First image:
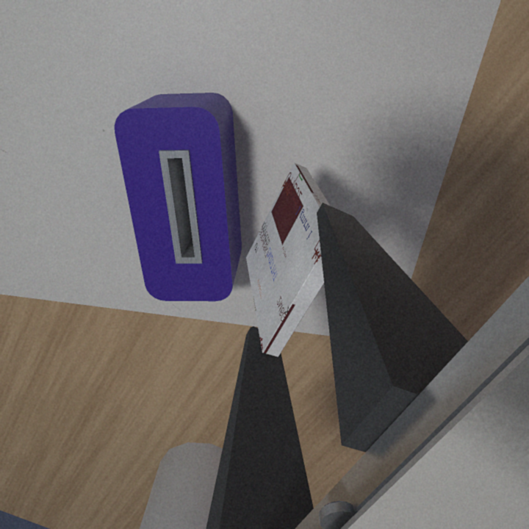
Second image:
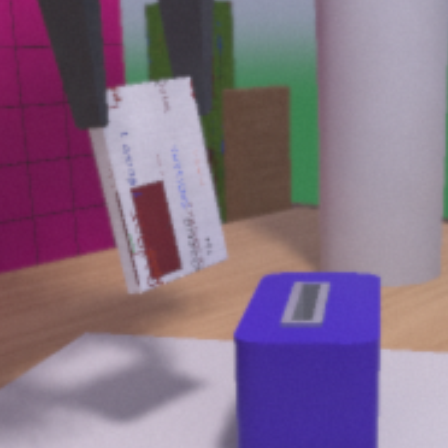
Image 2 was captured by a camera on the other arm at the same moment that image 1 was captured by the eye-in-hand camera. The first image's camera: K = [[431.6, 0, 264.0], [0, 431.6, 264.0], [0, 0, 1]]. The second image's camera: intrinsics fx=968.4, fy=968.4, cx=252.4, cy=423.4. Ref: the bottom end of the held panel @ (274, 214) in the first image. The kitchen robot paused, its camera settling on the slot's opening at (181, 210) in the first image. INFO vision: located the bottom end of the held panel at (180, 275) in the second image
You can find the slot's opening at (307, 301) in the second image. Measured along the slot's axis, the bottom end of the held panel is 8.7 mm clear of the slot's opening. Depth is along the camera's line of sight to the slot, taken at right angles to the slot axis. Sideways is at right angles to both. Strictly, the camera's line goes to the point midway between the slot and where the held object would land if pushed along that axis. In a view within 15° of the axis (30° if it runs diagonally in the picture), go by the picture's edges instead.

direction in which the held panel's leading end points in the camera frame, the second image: [0.20, 0.94, 0.29]
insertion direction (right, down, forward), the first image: [0.06, -0.48, 0.87]
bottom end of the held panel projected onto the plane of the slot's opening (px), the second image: (182, 300)
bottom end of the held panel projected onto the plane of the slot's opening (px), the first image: (275, 207)
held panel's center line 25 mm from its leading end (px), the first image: (284, 242)
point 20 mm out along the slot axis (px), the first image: (170, 229)
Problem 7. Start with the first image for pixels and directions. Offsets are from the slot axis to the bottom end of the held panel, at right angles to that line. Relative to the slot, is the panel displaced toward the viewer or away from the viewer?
Toward the viewer
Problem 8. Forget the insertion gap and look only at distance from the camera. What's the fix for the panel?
Move it away from the camera.
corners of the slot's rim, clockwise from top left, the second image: (302, 284), (320, 284), (312, 320), (291, 319)
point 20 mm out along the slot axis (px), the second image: (307, 241)
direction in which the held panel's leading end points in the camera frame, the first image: [-0.12, -0.52, 0.85]
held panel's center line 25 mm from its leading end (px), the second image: (164, 200)
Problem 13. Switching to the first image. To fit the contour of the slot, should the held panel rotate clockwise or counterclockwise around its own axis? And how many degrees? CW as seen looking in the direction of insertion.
27.3° counterclockwise
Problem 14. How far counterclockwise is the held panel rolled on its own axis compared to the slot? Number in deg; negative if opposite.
-27.3
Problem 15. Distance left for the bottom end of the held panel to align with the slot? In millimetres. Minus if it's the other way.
+38.4
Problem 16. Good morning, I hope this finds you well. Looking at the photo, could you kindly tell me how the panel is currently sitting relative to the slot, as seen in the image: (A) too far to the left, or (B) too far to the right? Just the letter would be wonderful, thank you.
B
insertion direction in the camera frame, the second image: [0.02, 0.93, 0.37]
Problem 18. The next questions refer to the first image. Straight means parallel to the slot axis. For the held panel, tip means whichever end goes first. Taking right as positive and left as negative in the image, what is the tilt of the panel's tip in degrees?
-10.8°
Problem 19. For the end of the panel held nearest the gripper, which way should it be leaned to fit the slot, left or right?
left
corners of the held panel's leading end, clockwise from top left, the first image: (294, 162), (306, 167), (257, 261), (246, 257)
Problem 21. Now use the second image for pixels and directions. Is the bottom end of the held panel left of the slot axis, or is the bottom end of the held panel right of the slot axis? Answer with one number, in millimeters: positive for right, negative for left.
-42.1
